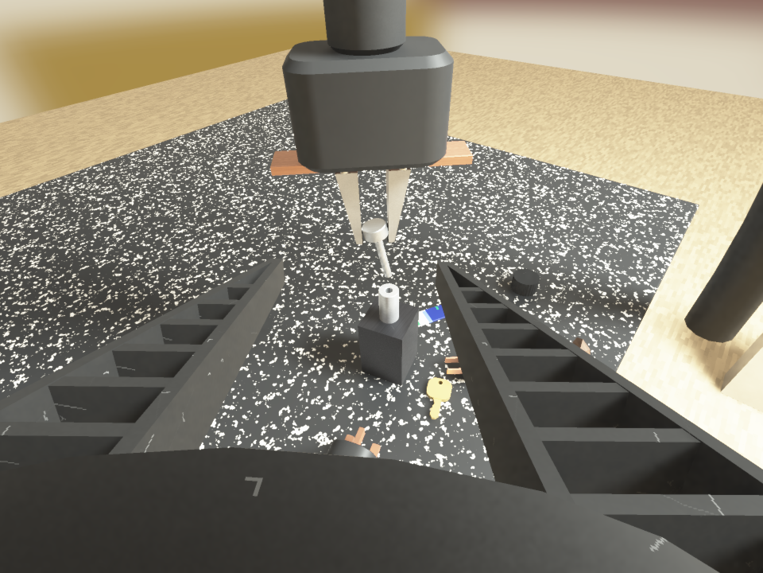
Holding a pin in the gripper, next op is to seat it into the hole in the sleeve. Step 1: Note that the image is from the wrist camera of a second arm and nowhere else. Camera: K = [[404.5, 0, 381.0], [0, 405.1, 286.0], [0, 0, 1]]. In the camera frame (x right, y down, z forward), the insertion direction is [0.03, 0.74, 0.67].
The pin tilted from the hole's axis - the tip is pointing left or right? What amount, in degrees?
12 deg right
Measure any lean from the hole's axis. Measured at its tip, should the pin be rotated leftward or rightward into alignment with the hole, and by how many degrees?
Leftward, 12°
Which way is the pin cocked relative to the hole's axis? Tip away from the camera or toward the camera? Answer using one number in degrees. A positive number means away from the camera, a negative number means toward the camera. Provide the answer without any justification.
1
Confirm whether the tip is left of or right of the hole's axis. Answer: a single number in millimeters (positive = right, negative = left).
0
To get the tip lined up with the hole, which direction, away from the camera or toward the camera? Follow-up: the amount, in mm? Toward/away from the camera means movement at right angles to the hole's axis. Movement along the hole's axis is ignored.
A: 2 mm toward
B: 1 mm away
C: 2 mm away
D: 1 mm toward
C
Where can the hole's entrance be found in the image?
[388, 290]
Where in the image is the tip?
[388, 275]
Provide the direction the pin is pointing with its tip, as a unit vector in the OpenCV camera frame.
[0.23, 0.71, 0.67]
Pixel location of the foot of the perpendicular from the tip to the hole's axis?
[388, 273]
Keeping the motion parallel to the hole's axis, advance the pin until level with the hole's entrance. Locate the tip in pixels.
[388, 291]
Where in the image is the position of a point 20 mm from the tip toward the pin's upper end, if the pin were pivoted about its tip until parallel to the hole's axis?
[387, 254]
